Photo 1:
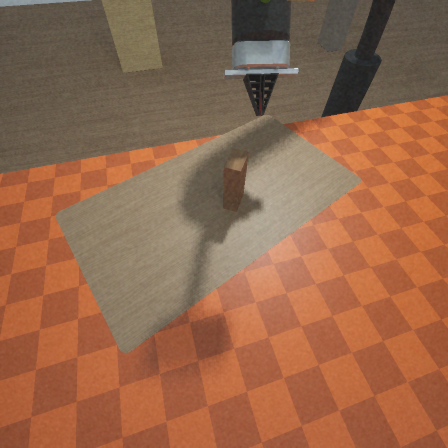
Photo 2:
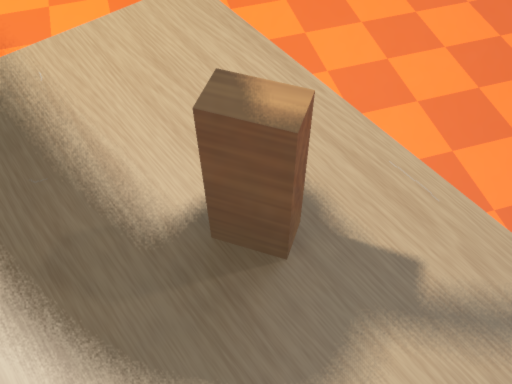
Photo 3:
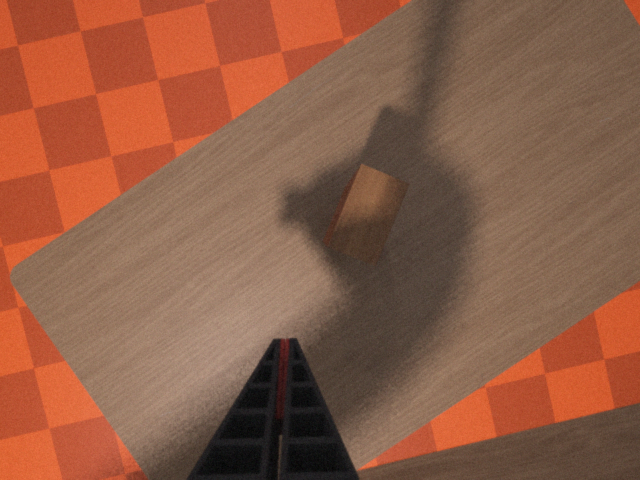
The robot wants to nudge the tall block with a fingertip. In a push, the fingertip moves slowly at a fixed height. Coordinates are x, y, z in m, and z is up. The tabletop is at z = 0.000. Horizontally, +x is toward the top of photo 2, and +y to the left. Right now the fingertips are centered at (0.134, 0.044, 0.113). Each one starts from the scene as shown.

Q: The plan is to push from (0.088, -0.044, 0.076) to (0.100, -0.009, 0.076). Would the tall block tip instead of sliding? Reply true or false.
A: true

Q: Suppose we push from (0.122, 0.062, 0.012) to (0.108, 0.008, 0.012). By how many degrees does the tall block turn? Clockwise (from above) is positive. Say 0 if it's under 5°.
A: 0

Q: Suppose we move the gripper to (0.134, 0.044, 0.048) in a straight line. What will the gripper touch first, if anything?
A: Nothing

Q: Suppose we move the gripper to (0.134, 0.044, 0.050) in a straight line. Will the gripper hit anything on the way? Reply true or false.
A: false

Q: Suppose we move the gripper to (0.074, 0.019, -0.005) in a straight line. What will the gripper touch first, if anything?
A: The table
